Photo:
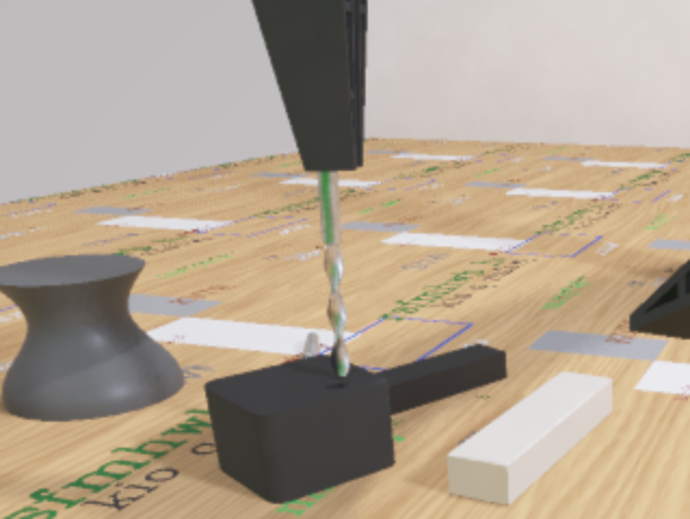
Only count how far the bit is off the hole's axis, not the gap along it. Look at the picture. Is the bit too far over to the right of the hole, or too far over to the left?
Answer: right

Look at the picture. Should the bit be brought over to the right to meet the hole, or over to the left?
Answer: left

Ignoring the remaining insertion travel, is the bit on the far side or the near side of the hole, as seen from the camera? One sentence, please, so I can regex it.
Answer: It is on the far side.

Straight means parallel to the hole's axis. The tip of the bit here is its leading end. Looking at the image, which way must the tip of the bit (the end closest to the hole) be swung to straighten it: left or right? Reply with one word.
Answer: right

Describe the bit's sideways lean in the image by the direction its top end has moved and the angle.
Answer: Right, 3°

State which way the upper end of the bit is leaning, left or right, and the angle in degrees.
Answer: Right, 3 degrees
